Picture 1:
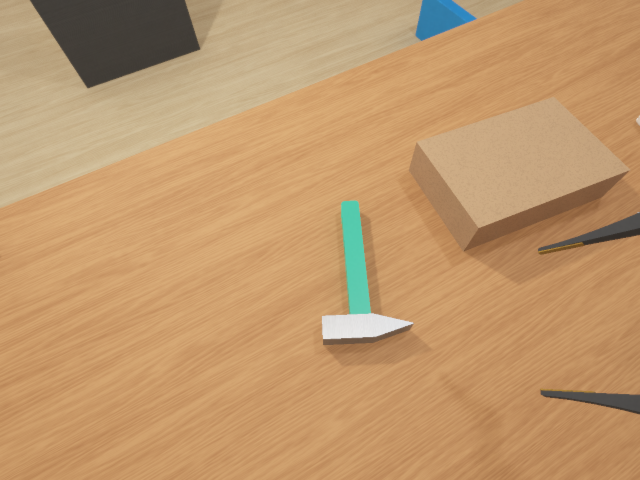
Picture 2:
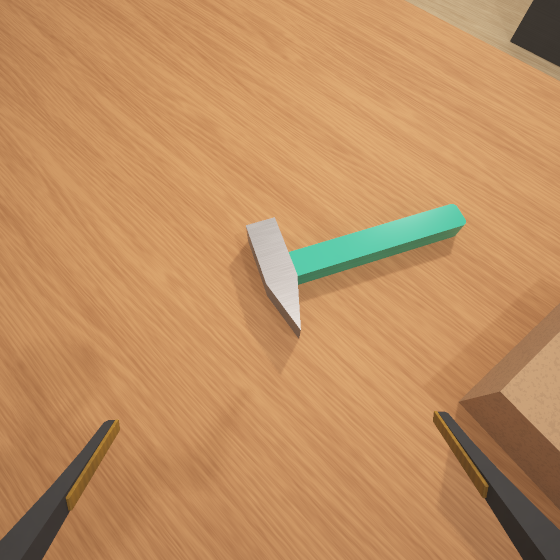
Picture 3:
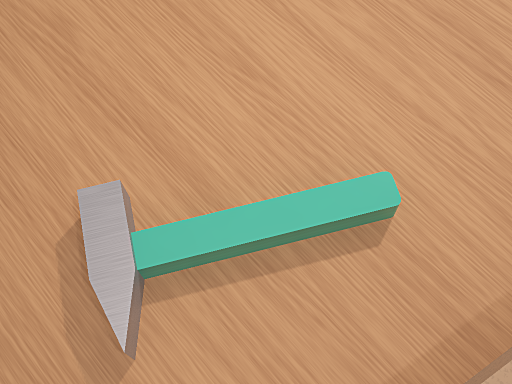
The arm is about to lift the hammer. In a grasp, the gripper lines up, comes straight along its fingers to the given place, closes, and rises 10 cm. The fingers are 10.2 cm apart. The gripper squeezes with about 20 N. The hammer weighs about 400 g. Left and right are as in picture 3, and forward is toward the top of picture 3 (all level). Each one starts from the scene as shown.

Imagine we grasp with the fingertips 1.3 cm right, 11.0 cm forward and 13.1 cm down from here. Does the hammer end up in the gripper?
Yes

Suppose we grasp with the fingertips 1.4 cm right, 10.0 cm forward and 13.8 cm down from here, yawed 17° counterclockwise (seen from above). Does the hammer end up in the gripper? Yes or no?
Yes

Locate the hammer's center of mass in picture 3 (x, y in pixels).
[128, 251]
